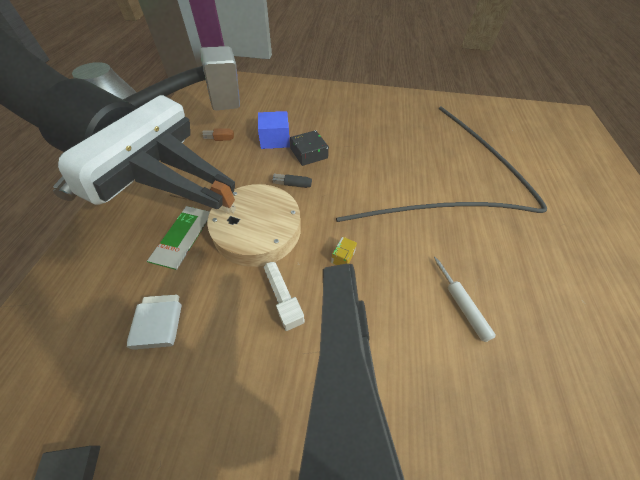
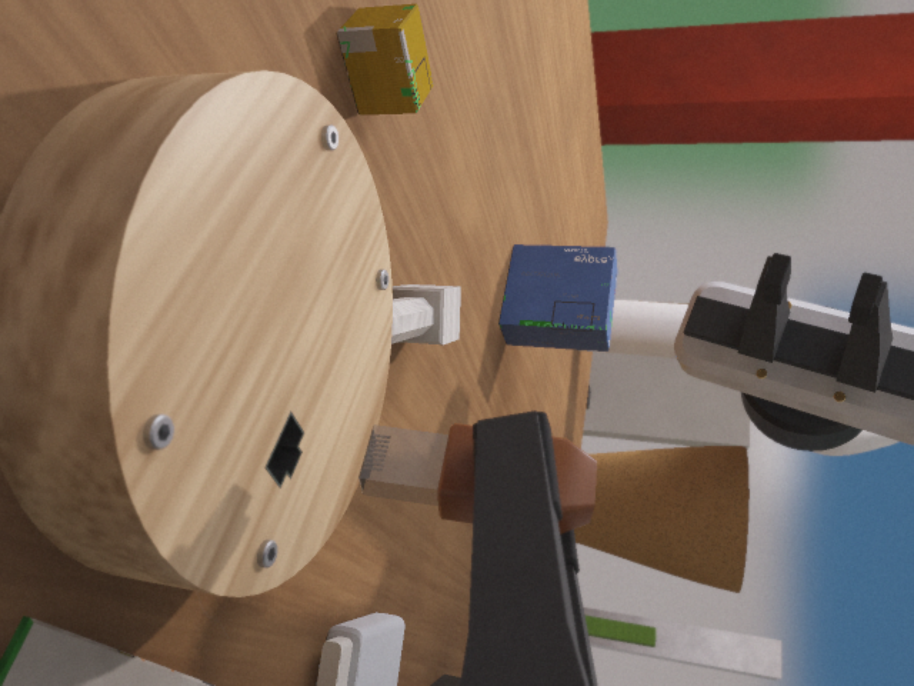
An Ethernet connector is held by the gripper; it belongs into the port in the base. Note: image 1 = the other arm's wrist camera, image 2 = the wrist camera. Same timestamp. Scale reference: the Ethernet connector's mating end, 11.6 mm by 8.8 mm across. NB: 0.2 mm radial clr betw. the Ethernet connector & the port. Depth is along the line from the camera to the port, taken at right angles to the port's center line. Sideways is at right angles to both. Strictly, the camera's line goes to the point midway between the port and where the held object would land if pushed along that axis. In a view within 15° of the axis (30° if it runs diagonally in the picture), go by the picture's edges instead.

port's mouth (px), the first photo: (233, 220)
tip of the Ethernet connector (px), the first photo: (229, 209)
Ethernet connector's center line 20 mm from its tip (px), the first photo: (224, 198)
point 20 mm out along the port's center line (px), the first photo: (229, 207)
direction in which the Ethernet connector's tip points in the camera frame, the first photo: [-0.03, 0.41, 0.91]
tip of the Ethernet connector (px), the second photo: (367, 459)
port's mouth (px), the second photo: (285, 449)
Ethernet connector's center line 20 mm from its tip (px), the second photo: (471, 474)
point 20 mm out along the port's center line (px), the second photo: (378, 460)
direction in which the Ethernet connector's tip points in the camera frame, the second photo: [-0.99, -0.12, 0.11]
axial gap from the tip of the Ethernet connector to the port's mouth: 17.7 mm
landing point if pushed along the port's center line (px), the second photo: (285, 449)
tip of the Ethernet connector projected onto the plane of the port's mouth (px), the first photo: (233, 220)

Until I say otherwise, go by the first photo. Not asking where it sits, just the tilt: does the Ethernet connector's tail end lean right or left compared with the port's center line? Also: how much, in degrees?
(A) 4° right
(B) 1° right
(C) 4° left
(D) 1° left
C

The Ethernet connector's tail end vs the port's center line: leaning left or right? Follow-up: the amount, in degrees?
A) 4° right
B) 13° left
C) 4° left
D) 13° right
C

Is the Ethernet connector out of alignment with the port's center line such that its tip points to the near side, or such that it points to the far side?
far side

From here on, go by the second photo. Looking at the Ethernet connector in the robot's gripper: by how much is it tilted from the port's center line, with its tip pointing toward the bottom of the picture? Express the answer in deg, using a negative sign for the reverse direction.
-1
